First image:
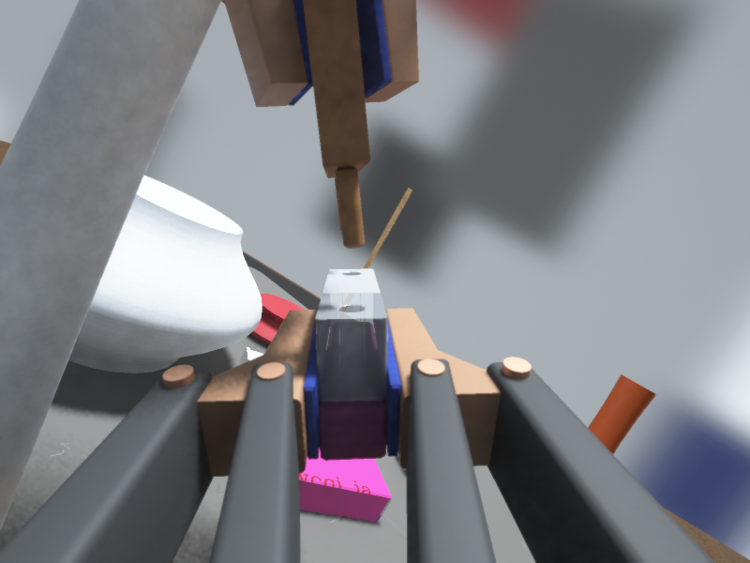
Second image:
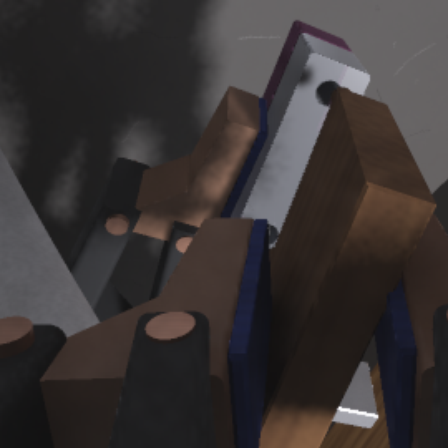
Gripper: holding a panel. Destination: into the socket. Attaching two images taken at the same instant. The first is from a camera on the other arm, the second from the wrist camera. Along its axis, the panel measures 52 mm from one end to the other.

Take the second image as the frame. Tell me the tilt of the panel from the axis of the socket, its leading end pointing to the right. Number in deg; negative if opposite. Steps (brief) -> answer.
Leading end at [309, 178]
50 mm back along its center line: [327, 346]
If it were straight, that would be at [364, 355]
The difference has a component of 33.1 px to the left
At about 8.39 px/mm, that's 33.1 / 8.39 = 3.9 mm
Its rear end leans asin(3.9 / 50) = 4° that way, so its leading end points to the right
Answer: 4

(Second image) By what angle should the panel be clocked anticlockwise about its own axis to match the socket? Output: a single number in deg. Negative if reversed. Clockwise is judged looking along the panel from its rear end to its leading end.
-3

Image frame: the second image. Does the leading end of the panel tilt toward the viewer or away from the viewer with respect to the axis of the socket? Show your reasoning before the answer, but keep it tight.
Leading end at [309, 178]
50 mm back along its center line: [327, 346]
If it were straight, that would be at [364, 355]
The difference has a component of 18.4 px toward the viewer
At about 6.44 px/mm, that's 18.4 / 6.44 = 2.9 mm
Its rear end leans asin(2.9 / 50) = 3° that way, so its leading end points away from the viewer
Answer: Away

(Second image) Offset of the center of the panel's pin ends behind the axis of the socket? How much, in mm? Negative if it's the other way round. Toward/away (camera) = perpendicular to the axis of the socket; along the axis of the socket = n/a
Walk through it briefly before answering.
The second image: leading end at [309, 178], socket at [296, 167]
The first image: leading end at [350, 237], socket at [351, 287]
Let g be the gap along the axis, d the offset away from the second image's camera, and s the offset to the right in the second image
s ≈ 1.8 mm
In the second image it looks 2.6 mm out along the axis: 0.43 g + 0.9 d - 0.01 s = 2.6
In the first image it looks 11.8 mm out along the axis: 0.97 g - 0.19 d + 0.14 s = 11.8
Solving: g = 11.4 mm, d = -2.5 mm
Answer: -2.5

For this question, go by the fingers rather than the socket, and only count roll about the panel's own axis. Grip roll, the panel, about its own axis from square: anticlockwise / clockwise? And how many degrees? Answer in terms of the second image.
Clockwise, 22°

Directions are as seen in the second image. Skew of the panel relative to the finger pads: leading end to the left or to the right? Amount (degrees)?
Left, 3°

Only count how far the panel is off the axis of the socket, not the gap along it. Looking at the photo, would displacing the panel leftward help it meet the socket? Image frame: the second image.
Yes
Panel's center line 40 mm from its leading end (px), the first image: [330, 50]
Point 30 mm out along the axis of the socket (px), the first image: [350, 154]
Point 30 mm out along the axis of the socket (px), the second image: [317, 243]
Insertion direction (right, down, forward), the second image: [-0.21, -0.43, 0.88]
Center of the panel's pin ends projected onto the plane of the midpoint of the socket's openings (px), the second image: [301, 154]
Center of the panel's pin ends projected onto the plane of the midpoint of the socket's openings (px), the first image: [351, 284]
